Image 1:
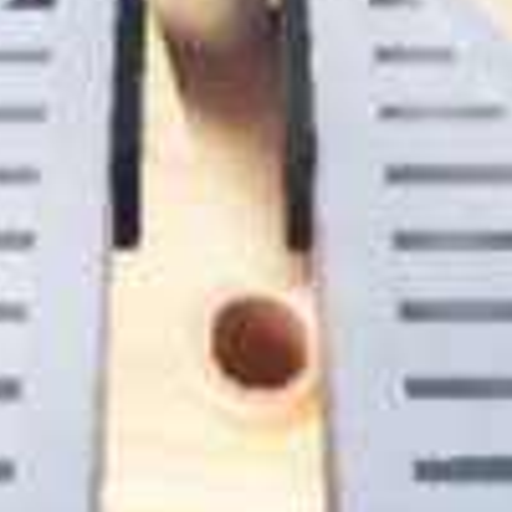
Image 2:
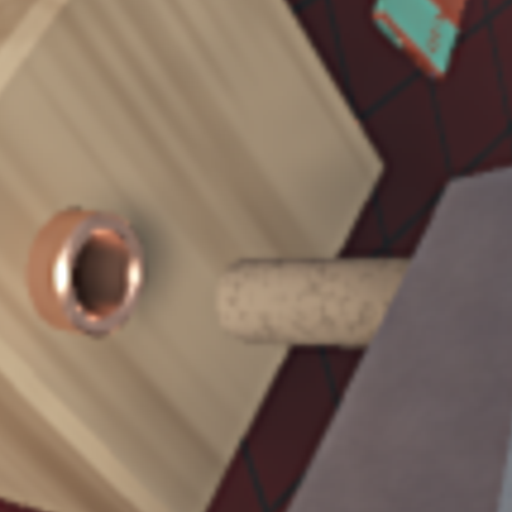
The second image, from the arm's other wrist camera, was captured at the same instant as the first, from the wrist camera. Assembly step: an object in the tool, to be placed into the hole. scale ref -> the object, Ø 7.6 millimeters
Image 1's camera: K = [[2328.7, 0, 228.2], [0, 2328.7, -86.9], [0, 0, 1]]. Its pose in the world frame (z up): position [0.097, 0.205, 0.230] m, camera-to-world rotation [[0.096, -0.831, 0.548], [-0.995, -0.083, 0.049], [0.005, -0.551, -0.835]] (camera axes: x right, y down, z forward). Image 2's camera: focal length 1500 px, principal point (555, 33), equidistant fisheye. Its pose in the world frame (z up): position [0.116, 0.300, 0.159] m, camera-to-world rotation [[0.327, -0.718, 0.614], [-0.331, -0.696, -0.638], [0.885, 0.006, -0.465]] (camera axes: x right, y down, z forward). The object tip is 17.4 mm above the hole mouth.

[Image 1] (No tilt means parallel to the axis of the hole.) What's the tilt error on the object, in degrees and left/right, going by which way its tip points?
8° right
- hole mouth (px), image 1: (261, 341)
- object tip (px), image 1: (277, 247)
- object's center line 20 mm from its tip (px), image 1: (241, 113)
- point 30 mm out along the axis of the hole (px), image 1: (268, 169)
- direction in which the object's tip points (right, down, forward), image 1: [0.14, 0.56, 0.82]
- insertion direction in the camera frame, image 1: [0.00, 0.55, 0.83]
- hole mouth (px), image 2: (105, 275)
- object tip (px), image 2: (246, 299)
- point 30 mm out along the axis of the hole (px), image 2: (354, 310)
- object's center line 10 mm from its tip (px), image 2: (327, 301)
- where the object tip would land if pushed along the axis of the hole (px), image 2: (110, 279)
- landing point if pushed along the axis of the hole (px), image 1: (272, 341)
